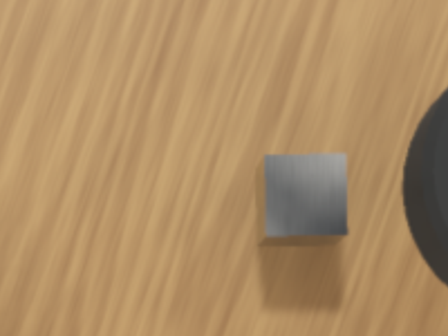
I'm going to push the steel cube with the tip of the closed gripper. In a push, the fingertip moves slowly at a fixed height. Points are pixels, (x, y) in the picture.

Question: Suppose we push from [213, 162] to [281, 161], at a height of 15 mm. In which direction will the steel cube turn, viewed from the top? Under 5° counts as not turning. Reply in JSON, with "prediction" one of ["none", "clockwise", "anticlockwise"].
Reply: {"prediction": "clockwise"}
